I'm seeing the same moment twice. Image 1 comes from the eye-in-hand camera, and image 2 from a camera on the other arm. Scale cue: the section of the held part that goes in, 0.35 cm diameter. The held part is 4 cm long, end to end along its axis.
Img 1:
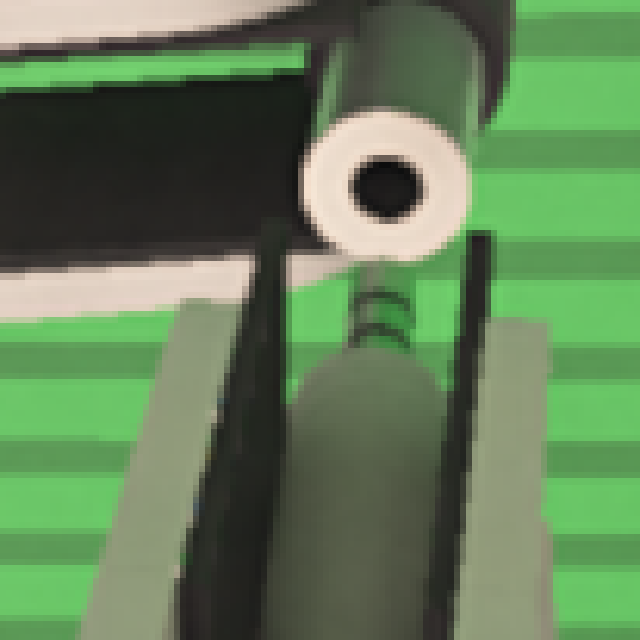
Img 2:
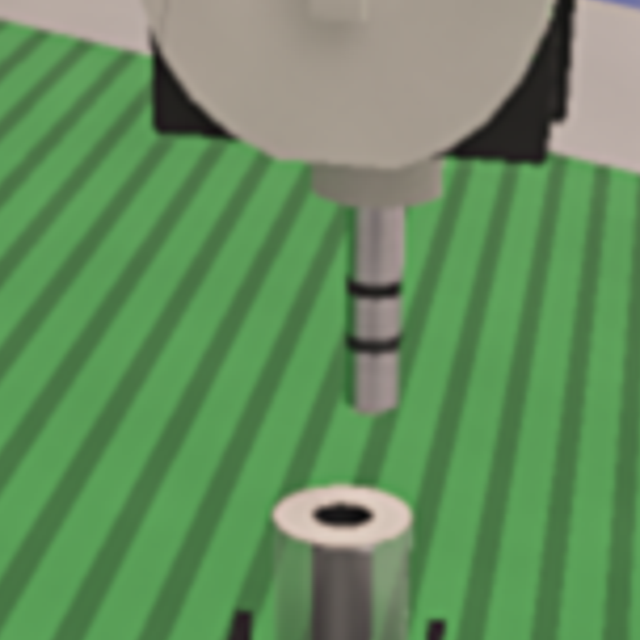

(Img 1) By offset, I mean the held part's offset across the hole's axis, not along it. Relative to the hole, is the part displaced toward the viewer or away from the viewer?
Away from the viewer
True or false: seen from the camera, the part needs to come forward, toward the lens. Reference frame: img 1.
True
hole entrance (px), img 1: x=386, y=188
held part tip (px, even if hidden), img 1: x=384, y=281
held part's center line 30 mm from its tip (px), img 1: x=353, y=604
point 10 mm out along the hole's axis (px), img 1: x=372, y=275
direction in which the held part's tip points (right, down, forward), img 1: [0.03, -0.52, 0.85]
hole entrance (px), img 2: x=342, y=515
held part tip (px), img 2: x=371, y=408
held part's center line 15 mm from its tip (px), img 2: x=377, y=173
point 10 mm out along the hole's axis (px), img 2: x=344, y=371
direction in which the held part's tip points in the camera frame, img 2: [-0.03, 0.87, 0.49]
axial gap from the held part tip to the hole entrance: 7.5 mm
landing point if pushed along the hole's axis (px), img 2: x=368, y=515
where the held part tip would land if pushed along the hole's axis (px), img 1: x=394, y=216
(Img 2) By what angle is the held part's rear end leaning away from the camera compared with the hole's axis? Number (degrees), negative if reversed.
1.7
